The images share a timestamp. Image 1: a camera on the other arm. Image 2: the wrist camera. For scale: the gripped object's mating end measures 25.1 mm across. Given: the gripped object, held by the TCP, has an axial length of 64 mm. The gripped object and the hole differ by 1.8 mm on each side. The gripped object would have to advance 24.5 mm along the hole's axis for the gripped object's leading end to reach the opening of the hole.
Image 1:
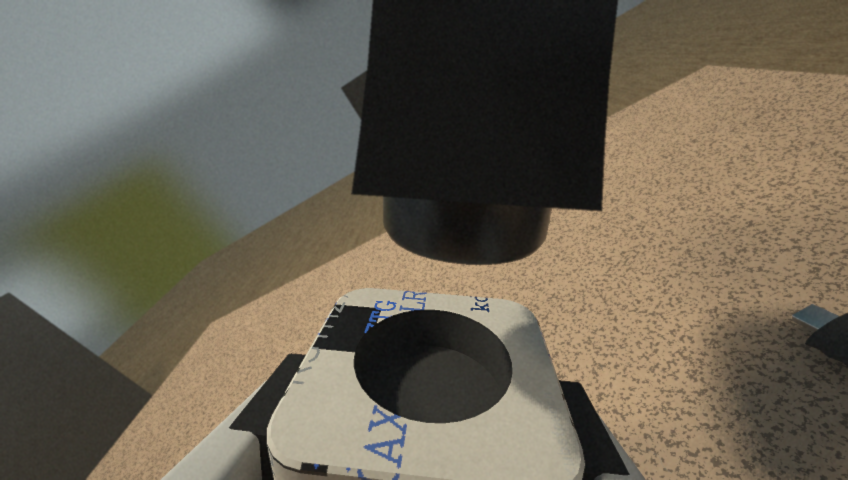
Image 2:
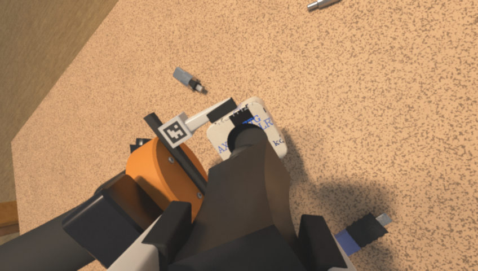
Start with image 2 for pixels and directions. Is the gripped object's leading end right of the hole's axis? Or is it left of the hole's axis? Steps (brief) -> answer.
Tip at [250, 163], hole at [247, 142]
Gap along the axis ≈ 24.5 mm
Pushed straight in, it lands at [251, 145]
Its miss has a component of 4.6 px right
Scale that way ≈ 1.46 px/mm
Offset = 4.6 / 1.46 = 3.2 mm
Final answer: Right

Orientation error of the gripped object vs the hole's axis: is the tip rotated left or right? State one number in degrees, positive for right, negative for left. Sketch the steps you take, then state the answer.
Tip at [250, 163]
50 mm back along its center line: [242, 235]
If it were straight, that would be at [242, 235]
The difference has a component of 0.0 px right
At about 2.95 px/mm, that's 0.0 / 2.95 = 0.0 mm
Its back end leans asin(0.0 / 50) = 0° that way
Final answer: 0

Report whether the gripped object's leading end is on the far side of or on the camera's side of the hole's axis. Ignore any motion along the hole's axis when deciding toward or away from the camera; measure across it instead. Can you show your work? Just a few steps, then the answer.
Image 2: tip at [250, 163], hole at [247, 142]
Image 1: tip at [462, 229], hole at [432, 354]
Let g be the gap along the axis, d the offset away from image 2's camera, and s the offset to the right in image 2
s ≈ 3.1 mm
In image 2 it looks 11.4 mm out along the axis: 0.4 g + 0.92 d - 0.03 s = 11.4
In image 1 it looks 19.1 mm out along the axis: 0.75 g - 0.42 d + 0.52 s = 19.1
Solving: g = 24.4 mm, d = 1.9 mm
Final answer: Far side
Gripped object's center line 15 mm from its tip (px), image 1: [472, 131]
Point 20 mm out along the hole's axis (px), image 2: [245, 156]
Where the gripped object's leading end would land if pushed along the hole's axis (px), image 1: [451, 351]

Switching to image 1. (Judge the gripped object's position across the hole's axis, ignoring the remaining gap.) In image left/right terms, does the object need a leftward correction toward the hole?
Yes
